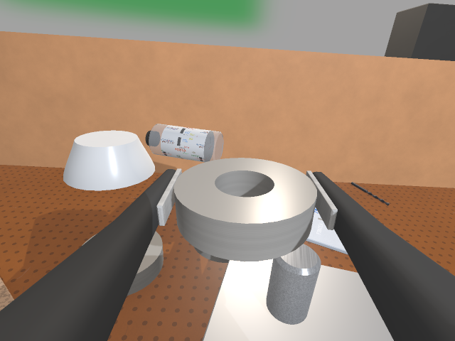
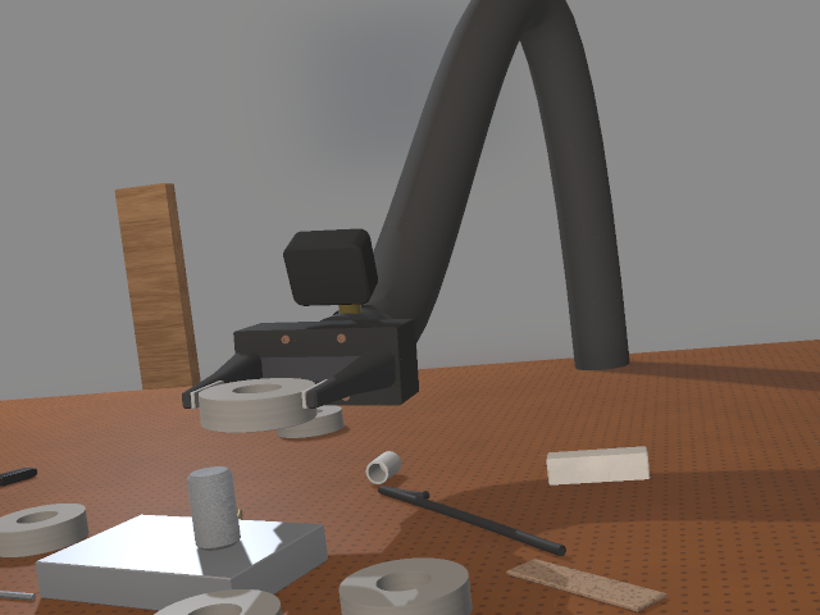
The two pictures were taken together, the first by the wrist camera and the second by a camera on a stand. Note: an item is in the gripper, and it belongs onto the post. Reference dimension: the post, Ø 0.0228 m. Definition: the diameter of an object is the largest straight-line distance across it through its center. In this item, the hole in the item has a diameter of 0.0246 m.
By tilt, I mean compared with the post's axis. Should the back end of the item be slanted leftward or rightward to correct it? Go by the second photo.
It should be slanted leftward.
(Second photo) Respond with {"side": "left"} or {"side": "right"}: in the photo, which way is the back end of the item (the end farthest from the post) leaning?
{"side": "right"}
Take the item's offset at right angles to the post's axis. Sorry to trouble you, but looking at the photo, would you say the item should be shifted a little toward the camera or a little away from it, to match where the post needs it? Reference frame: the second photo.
away
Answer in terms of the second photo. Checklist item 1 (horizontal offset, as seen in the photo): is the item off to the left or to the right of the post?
Right
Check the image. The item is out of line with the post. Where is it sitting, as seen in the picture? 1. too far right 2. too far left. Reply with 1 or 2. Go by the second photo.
1
